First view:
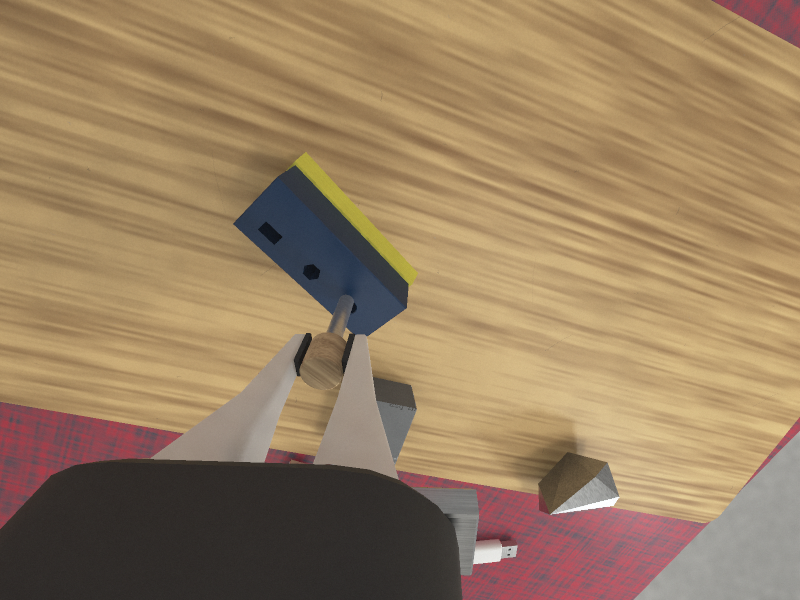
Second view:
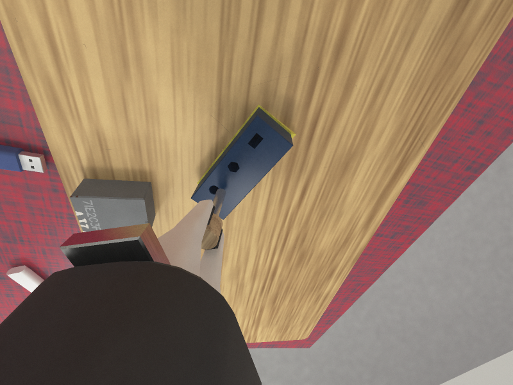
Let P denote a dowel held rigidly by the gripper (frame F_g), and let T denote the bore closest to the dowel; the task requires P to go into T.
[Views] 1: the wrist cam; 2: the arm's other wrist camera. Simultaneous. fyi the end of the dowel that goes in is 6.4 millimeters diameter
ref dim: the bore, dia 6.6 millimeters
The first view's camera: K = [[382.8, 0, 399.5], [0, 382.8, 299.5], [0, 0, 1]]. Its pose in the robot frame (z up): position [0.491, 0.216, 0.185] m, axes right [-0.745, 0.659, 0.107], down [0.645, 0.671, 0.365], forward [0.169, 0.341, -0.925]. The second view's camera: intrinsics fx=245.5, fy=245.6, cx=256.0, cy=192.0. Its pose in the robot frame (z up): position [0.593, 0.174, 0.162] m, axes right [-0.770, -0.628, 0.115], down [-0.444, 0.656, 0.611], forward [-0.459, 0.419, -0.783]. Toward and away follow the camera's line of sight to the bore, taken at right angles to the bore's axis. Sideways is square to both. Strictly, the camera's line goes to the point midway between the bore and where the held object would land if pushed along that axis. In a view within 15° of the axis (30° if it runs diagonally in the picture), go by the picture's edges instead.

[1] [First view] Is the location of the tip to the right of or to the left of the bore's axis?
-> left
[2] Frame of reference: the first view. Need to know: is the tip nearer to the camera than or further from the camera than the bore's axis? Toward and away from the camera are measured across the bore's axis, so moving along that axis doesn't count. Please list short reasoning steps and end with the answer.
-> The first view: tip at (346, 300), bore at (348, 307)
The second view: tip at (221, 191), bore at (214, 190)
Let g be the gap along the axis, d the offset away from the first view's camera, and s the offset to the right in the first view
s ≈ -1.9 mm
In the first view it looks -2.7 mm out along the axis: 0.54 g + 0.84 d + 0.01 s = -2.7
In the second view it looks 4.9 mm across the axis (right is positive): -0.97 d + 0.24 s = 4.9
Solving: g = 3.6 mm, d = -5.5 mm
Final answer: nearer
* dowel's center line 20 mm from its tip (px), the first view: (337, 326)
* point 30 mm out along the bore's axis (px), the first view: (335, 348)
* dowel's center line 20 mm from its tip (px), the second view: (215, 208)
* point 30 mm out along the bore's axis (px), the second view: (203, 215)
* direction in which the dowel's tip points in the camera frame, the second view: [0.06, -0.50, 0.86]
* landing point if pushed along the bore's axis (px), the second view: (222, 189)
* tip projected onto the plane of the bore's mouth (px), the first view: (348, 296)
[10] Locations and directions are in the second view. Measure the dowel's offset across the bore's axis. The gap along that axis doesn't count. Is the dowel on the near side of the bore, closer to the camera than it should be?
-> Yes
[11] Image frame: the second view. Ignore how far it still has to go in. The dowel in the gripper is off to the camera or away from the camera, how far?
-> To the camera, 3.0 mm.
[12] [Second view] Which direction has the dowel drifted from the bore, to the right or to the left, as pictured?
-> It has drifted to the right.
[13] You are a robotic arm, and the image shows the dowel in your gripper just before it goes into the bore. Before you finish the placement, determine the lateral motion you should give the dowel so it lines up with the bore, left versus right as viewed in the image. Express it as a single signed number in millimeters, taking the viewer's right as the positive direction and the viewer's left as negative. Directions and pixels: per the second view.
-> -5.0 mm
